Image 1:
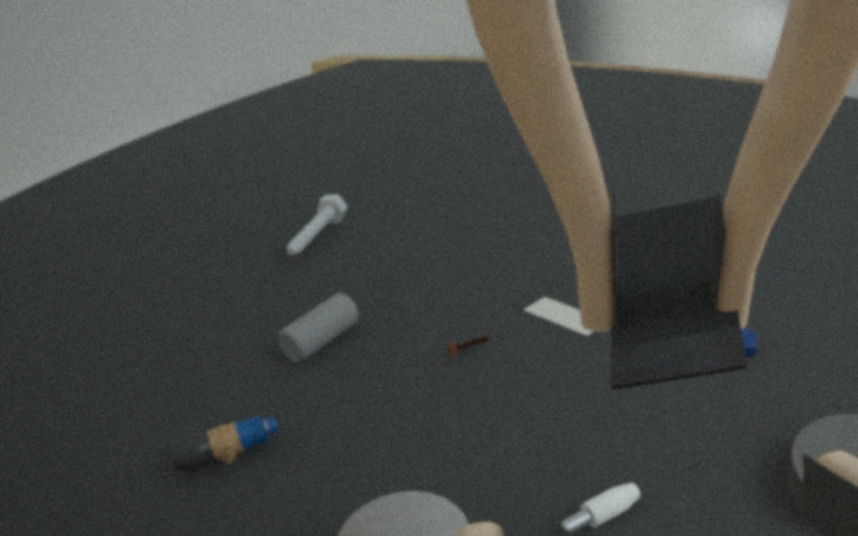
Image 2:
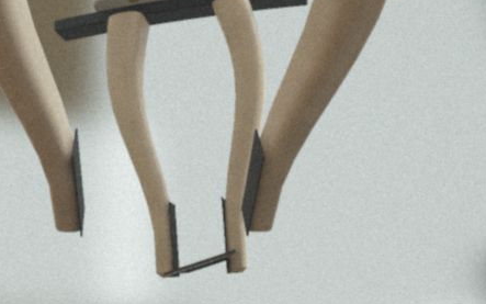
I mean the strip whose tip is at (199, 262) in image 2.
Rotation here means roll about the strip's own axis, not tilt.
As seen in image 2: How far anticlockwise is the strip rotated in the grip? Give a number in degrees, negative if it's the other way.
14
